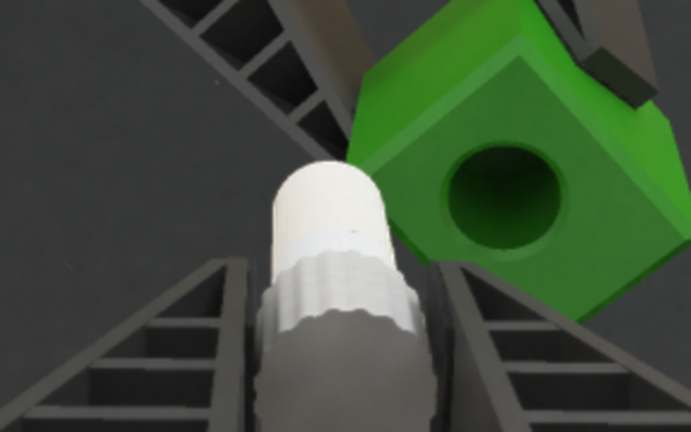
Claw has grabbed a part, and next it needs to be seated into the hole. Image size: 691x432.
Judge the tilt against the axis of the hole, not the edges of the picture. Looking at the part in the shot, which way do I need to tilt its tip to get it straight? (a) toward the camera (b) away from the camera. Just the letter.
a
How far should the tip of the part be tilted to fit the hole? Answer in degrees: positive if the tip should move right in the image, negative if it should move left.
+6°
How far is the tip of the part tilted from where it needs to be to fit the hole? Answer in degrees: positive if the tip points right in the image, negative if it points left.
-6°
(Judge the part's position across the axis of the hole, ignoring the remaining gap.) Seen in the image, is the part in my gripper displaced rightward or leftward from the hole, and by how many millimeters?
Leftward, 19.5 mm
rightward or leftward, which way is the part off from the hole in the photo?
leftward
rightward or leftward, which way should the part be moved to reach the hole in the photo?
rightward
